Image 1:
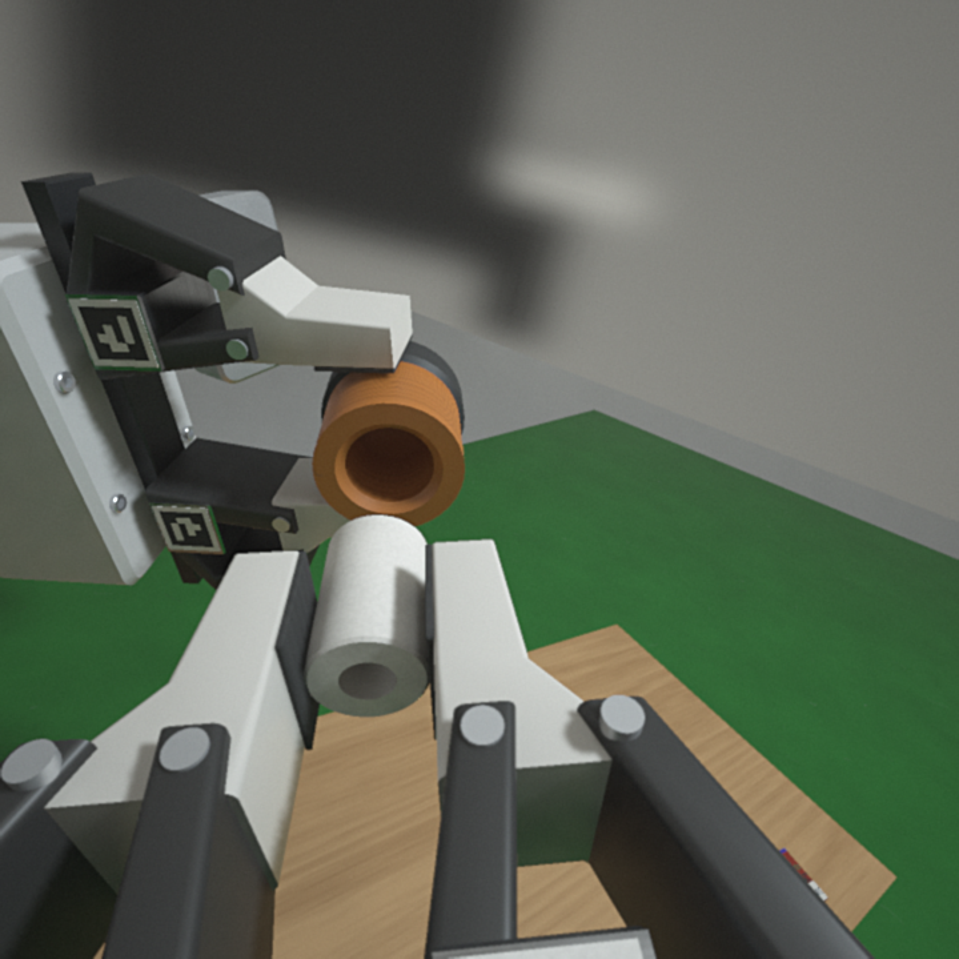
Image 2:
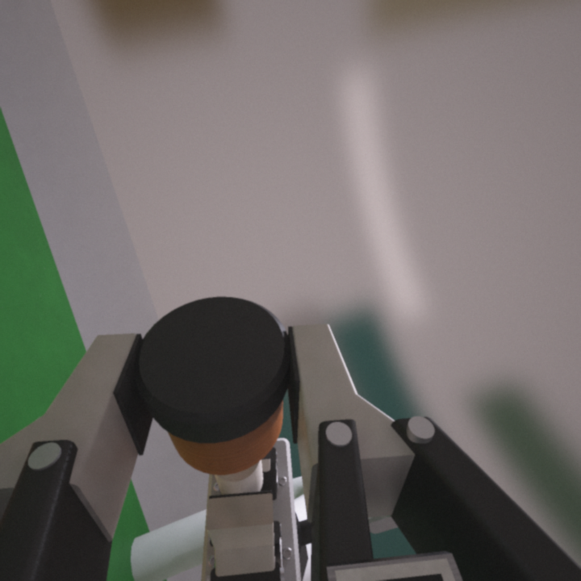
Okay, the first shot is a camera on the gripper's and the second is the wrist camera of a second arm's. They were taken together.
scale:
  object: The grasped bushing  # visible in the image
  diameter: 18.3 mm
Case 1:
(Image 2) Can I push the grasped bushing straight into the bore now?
No. Shift the grasped bushing 1 mm farther from the camera. Then guide it straight in.
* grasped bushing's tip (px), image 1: x=378, y=554
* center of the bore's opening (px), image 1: x=389, y=471
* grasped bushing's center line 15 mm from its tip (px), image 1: x=373, y=615
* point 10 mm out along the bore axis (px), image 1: x=387, y=497
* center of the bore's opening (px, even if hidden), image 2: x=227, y=416
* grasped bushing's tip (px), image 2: x=235, y=454
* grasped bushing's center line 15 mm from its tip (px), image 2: x=238, y=469
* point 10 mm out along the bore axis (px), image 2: x=230, y=430
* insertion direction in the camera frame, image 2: [0.03, -0.72, -0.69]
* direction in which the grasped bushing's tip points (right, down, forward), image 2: [0.02, -0.72, -0.69]
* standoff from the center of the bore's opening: 28 mm
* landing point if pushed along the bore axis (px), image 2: x=228, y=418
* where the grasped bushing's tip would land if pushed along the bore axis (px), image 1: x=386, y=470
